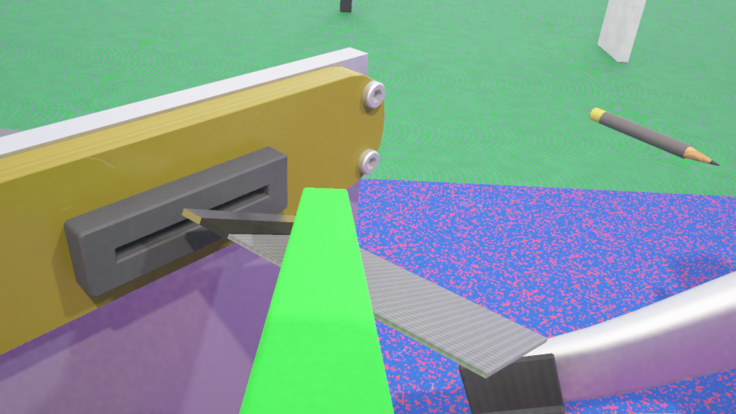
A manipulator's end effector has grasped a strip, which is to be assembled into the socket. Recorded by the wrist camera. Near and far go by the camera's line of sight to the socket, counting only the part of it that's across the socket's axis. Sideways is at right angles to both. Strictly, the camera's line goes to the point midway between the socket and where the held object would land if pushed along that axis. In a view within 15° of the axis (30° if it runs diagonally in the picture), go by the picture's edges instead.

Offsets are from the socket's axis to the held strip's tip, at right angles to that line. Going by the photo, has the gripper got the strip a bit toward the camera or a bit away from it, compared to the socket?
A bit away from the camera, 4.8 mm.

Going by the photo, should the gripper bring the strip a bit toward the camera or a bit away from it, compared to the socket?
A bit toward the camera, 4.8 mm.

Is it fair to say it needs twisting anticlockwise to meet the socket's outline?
Yes

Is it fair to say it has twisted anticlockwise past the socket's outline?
No

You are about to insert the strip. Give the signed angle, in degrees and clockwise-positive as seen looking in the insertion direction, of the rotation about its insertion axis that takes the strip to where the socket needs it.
-27°

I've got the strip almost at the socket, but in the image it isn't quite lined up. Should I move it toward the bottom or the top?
bottom

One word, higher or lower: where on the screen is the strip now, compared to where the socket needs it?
higher

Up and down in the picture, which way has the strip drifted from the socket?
Up

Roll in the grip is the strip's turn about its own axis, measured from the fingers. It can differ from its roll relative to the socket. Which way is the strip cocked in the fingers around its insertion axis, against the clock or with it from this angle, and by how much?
With the clock, 27°

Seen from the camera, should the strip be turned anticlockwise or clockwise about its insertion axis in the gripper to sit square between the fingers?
Anticlockwise

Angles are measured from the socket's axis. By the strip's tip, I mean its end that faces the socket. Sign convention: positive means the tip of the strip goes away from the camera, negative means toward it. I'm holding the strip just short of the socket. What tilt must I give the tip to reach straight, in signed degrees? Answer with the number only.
4

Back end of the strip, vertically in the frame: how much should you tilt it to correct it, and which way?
4°, down

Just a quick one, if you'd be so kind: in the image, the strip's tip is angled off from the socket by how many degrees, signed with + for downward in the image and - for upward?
+4°

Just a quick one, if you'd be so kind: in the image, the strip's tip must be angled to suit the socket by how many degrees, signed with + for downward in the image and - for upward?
-4°
